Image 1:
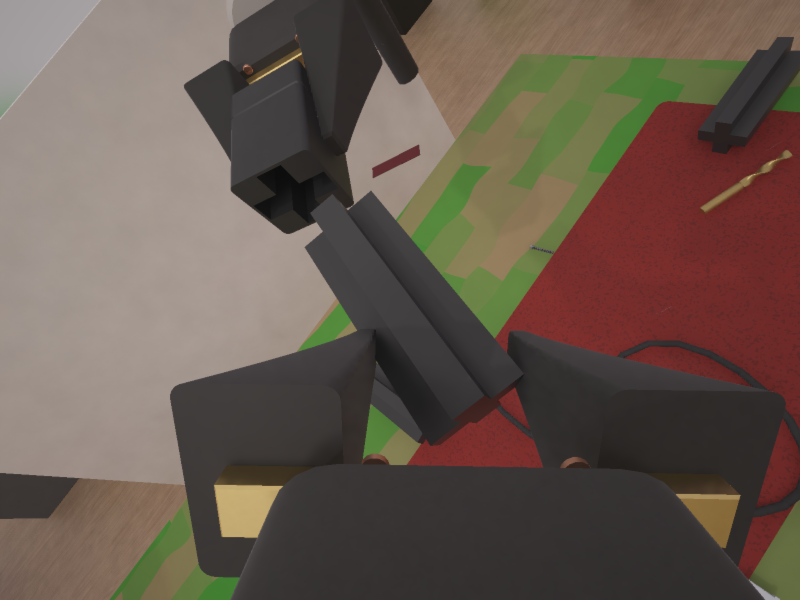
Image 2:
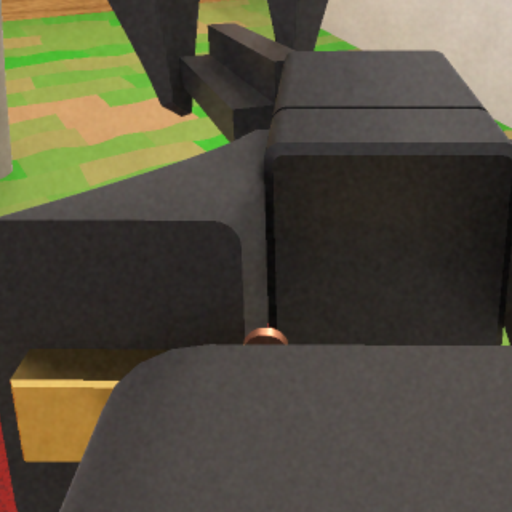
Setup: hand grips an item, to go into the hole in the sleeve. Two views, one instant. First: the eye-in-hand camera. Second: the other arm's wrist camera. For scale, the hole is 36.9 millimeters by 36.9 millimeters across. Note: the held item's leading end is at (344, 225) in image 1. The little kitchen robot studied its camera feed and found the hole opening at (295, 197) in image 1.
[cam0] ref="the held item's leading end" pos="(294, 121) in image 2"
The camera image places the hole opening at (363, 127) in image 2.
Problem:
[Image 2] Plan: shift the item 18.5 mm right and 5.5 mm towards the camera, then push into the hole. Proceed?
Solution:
No. Swing the item's back end 21° right and 4° towards the camera, pivoting on its tip. Then make that move, and slide it straight in.
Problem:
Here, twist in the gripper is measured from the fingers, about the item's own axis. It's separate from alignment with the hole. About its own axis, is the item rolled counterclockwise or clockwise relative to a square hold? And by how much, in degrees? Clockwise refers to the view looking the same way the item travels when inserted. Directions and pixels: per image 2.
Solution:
24° counterclockwise
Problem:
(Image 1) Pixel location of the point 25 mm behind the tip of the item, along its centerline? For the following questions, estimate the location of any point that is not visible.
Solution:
(373, 265)
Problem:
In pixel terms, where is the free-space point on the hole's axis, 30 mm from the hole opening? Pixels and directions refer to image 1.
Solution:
(300, 252)
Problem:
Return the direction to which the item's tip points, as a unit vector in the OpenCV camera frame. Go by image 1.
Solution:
[-0.53, -0.71, 0.46]
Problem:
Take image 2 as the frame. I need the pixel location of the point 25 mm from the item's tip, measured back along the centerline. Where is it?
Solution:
(269, 102)
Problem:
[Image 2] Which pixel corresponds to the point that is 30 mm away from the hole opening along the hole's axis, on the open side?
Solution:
(357, 91)
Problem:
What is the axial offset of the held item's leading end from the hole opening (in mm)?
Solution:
20.9
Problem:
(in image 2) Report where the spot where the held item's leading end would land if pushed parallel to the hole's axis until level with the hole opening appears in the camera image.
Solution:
(291, 149)
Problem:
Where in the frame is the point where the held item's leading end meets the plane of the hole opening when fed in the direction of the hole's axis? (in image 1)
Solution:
(338, 188)
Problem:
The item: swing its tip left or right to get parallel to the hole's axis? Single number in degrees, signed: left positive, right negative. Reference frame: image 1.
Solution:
-21
